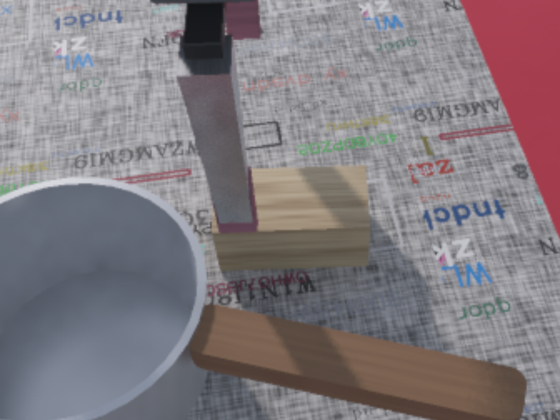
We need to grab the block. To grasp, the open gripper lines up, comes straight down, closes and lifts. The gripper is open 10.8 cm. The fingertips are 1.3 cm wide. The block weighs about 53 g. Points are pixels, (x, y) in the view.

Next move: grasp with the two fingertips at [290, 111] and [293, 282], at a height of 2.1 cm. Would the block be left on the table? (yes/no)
no
